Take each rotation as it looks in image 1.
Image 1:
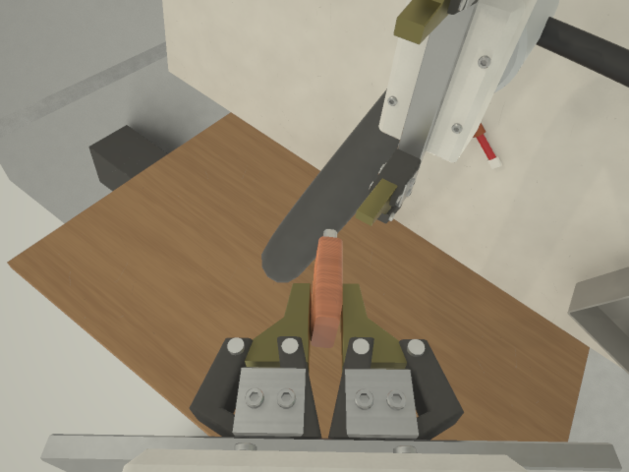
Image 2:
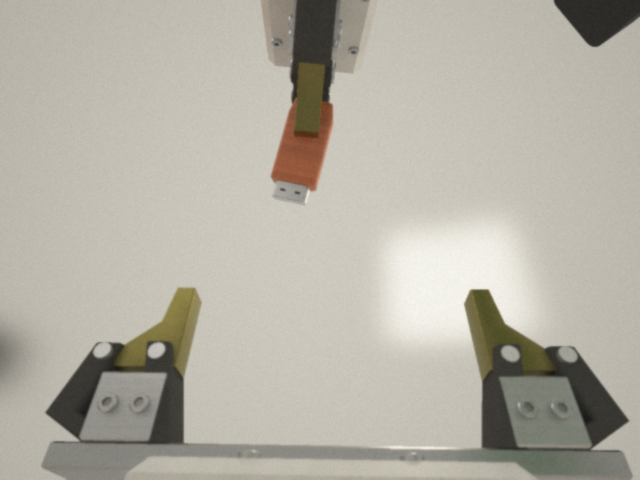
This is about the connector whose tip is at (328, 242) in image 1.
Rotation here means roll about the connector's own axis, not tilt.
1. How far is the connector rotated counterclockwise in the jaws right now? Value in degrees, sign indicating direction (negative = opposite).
-8

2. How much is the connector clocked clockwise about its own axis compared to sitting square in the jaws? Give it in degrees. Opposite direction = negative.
8
